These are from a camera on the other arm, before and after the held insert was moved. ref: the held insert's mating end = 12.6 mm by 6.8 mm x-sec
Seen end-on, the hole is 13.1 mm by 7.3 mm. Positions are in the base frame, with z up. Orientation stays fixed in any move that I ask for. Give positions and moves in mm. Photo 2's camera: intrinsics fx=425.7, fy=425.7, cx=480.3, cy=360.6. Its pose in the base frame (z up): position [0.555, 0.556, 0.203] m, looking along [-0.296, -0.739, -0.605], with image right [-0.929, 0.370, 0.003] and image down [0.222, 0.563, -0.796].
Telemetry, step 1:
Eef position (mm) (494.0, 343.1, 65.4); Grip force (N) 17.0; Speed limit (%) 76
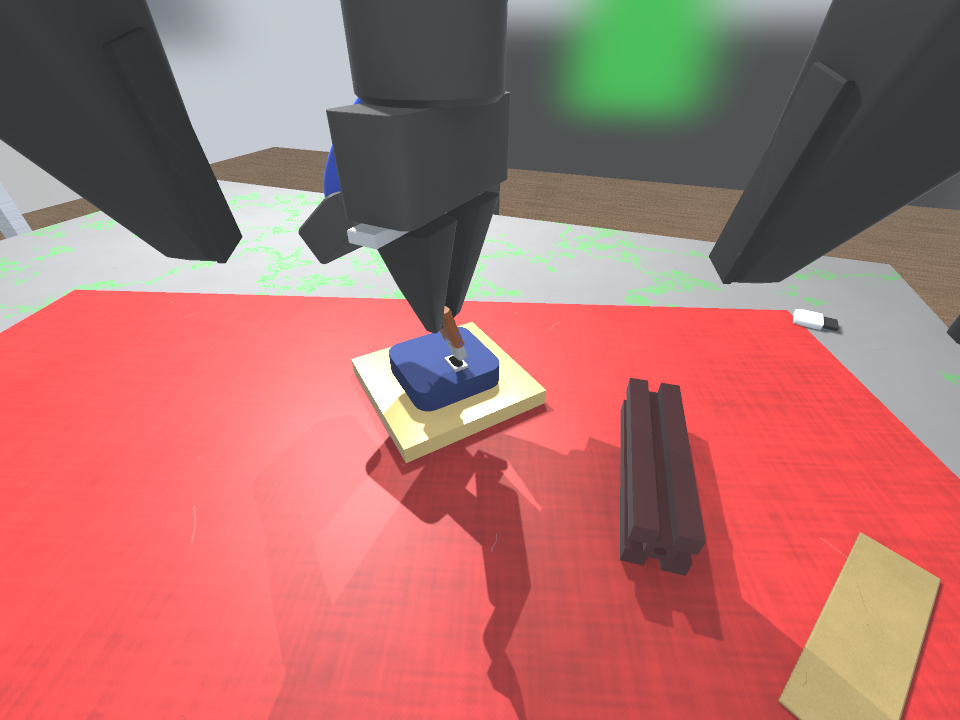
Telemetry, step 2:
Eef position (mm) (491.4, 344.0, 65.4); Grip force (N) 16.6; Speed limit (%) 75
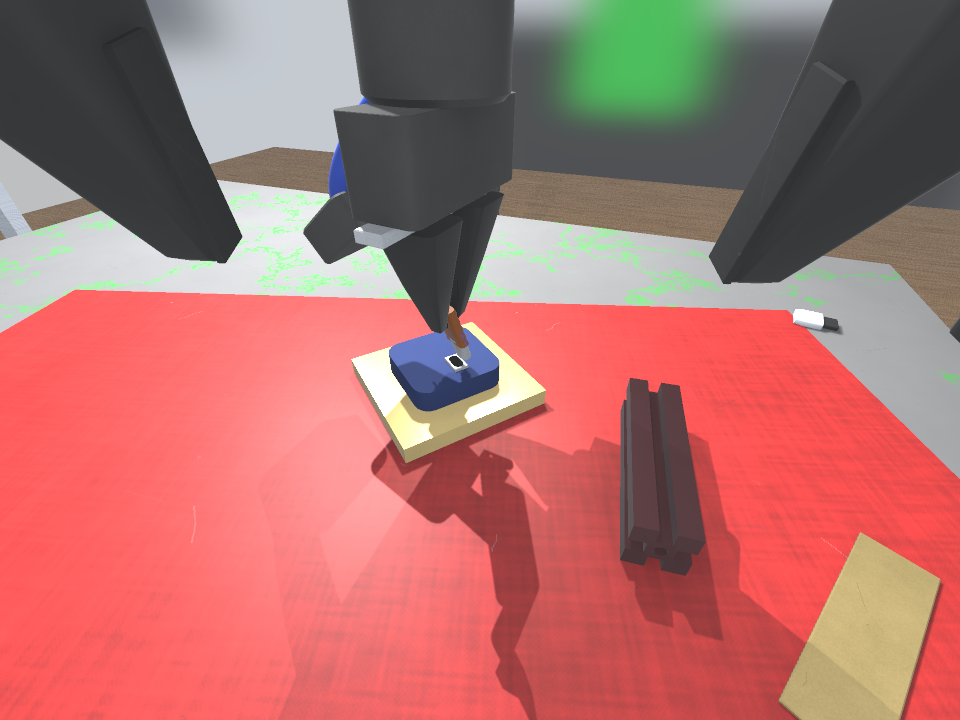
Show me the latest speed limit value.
75%
